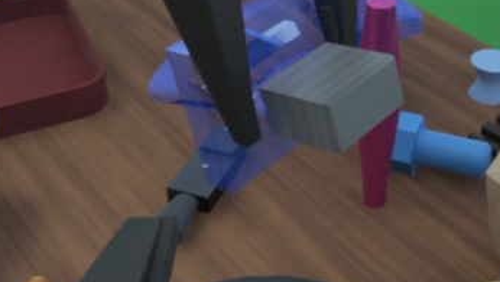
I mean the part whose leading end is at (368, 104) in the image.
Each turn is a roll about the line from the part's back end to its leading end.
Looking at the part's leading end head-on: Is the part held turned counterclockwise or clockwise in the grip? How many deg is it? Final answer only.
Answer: 4° counterclockwise
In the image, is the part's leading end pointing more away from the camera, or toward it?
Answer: Toward
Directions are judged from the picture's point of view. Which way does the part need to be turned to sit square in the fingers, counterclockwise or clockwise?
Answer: Clockwise
